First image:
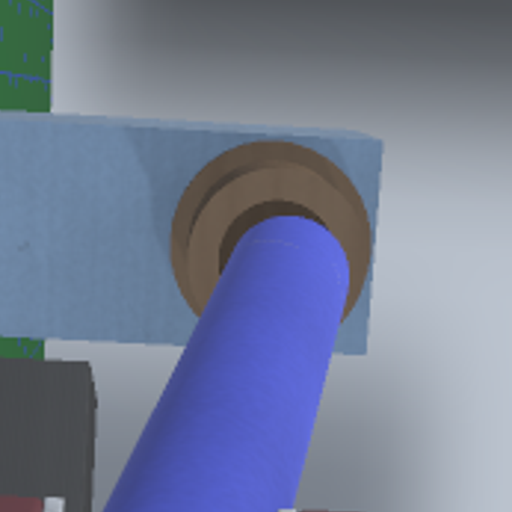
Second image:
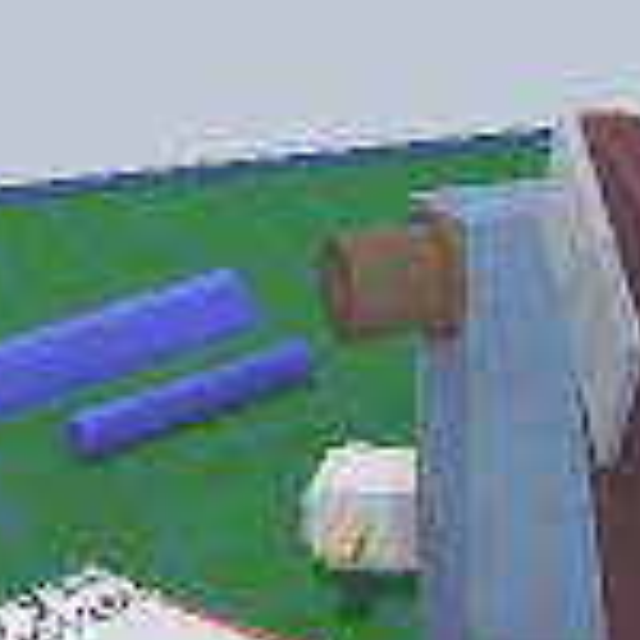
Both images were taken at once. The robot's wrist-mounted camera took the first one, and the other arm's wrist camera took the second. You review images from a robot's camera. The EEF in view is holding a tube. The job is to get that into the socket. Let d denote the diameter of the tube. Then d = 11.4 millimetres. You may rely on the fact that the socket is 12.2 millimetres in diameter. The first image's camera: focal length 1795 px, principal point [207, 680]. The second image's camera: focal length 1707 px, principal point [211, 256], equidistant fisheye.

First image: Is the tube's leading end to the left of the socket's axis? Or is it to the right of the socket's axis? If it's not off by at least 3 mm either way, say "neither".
neither

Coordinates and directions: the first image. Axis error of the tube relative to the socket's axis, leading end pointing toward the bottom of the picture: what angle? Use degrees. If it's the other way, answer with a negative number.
-9

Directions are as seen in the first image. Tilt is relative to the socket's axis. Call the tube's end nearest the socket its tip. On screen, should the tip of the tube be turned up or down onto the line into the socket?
down

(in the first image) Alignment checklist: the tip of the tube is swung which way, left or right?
right

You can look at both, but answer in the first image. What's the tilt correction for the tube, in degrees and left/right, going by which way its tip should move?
8° left
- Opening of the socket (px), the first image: [277, 261]
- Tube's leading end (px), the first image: [288, 276]
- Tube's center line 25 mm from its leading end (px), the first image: [259, 355]
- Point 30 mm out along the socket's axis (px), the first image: [293, 295]
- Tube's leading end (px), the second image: [235, 301]
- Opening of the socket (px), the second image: [335, 289]
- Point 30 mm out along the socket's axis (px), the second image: [161, 312]
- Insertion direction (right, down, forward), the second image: [0.96, -0.12, 0.26]
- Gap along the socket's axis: 17.4 mm
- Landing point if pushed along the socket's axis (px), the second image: [334, 287]
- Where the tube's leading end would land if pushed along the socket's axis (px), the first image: [279, 258]
